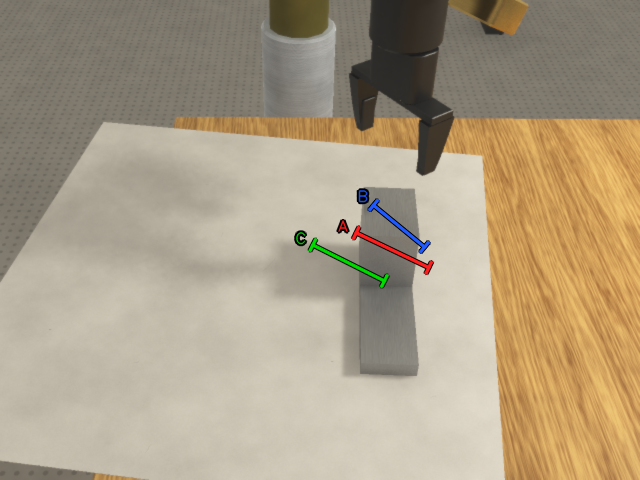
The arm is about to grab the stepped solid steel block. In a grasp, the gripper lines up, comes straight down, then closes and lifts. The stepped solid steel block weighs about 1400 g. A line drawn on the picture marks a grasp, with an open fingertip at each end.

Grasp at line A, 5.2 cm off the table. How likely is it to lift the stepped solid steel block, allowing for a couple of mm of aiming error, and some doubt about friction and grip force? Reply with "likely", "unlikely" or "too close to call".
unlikely
